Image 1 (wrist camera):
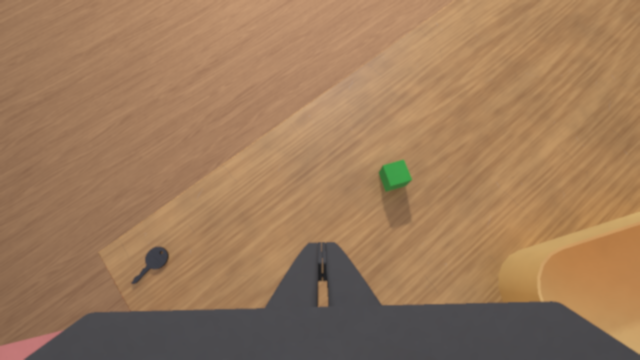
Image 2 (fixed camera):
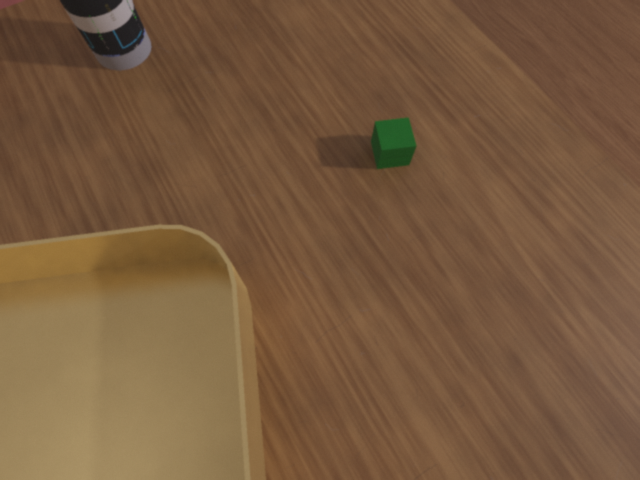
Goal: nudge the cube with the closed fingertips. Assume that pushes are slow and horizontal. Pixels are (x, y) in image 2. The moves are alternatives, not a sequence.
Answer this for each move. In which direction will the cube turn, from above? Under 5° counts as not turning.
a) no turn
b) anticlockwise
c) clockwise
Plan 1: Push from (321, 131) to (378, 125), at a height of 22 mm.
c
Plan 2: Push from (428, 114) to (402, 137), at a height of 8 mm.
b
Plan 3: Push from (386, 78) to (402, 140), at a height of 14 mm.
c
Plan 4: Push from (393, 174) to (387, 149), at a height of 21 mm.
c
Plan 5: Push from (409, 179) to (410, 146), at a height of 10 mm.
b
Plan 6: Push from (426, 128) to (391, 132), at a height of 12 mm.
b
